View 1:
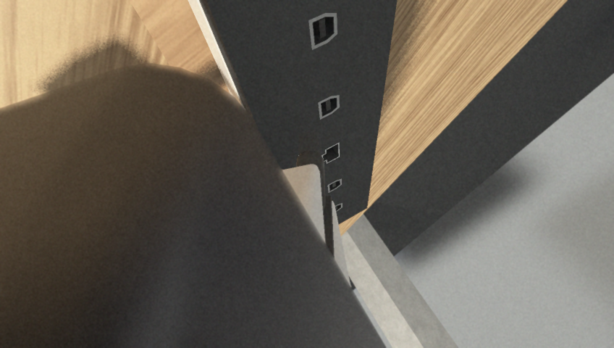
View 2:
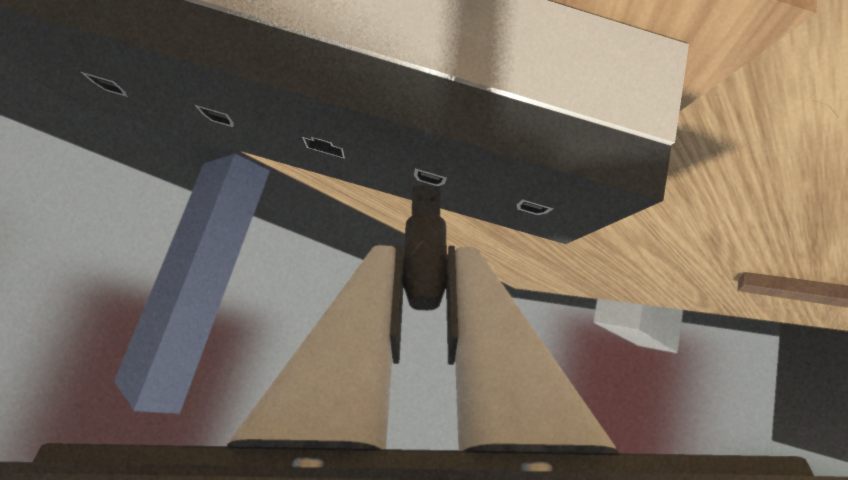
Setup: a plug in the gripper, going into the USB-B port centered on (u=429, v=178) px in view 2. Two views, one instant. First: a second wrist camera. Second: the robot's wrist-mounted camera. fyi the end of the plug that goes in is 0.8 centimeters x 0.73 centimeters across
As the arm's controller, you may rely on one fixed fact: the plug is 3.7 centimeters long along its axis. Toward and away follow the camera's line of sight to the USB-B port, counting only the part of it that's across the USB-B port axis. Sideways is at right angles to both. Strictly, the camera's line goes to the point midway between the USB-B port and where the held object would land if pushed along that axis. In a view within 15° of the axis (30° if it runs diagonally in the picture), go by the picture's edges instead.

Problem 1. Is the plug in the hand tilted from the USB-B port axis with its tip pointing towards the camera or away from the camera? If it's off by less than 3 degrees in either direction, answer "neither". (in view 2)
away
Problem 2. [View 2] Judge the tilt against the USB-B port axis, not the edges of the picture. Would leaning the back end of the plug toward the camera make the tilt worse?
Yes
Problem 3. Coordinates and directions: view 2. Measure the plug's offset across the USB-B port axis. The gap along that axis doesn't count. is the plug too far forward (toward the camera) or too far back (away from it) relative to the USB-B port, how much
too far forward, 15 mm
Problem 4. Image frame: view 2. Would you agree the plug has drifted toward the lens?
Yes
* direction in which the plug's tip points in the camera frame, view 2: [0.01, -0.77, 0.64]
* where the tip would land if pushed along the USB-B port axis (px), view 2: (435, 161)
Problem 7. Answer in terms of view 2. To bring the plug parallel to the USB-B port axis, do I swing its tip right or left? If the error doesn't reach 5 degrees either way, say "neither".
right
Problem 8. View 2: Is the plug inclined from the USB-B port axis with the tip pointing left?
yes
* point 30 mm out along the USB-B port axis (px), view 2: (405, 263)
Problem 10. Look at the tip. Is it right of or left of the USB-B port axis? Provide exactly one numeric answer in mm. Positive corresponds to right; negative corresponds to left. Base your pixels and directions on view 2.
0
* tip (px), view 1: (310, 138)
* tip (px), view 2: (426, 194)
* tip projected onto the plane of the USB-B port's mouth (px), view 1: (298, 121)
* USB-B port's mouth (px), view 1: (329, 106)
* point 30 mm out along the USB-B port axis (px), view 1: (369, 155)
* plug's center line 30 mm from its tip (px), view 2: (424, 277)
